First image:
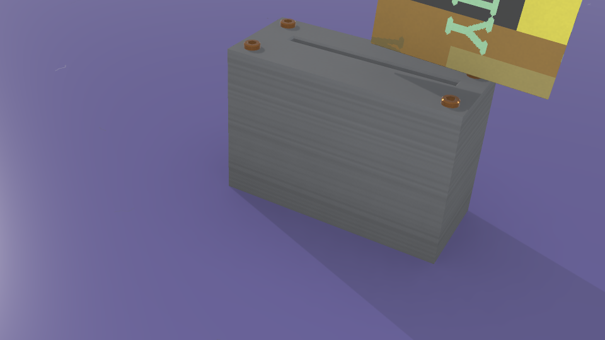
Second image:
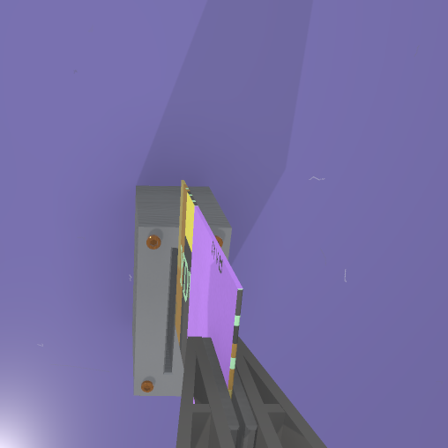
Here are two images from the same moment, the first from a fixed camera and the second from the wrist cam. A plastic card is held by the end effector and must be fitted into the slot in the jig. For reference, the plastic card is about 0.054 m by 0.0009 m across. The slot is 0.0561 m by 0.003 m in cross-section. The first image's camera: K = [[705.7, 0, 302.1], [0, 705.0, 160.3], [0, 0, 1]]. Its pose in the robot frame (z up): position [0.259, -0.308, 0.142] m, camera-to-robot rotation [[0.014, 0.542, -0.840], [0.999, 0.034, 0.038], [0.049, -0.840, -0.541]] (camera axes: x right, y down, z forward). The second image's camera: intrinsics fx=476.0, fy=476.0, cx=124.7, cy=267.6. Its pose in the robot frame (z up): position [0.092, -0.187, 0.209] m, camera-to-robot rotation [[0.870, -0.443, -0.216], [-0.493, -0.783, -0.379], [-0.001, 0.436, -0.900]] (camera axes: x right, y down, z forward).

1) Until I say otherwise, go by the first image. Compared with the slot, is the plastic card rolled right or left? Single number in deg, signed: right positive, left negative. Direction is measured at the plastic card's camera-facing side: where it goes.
0.8
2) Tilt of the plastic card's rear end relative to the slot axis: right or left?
Right
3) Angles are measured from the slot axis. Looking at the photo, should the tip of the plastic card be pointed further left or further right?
It should be pointed further right.
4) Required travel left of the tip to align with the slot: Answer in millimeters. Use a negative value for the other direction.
25.5
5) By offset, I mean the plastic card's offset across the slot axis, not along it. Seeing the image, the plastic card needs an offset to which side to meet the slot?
The left
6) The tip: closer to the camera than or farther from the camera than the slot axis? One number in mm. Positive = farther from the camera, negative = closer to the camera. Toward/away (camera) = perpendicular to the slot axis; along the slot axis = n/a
-9.2
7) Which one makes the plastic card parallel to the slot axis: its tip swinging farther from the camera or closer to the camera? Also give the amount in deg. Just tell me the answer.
Closer, 1.1°
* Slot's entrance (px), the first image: [370, 59]
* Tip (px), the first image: [455, 69]
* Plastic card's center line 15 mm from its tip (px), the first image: [467, 21]
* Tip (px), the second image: [179, 255]
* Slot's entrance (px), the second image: [172, 315]
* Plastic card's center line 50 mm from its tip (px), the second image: [199, 325]
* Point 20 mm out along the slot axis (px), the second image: [177, 345]
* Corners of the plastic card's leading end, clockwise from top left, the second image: [181, 184], [183, 184], [177, 319], [174, 319]
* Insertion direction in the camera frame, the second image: [0.00, -0.44, 0.90]
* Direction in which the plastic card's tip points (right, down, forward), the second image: [0.00, -0.38, 0.92]
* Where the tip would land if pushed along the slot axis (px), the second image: [177, 251]
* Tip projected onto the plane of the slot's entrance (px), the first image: [453, 82]
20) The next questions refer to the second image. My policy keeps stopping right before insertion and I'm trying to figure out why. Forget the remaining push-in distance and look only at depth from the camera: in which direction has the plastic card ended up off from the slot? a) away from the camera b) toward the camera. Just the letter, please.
b
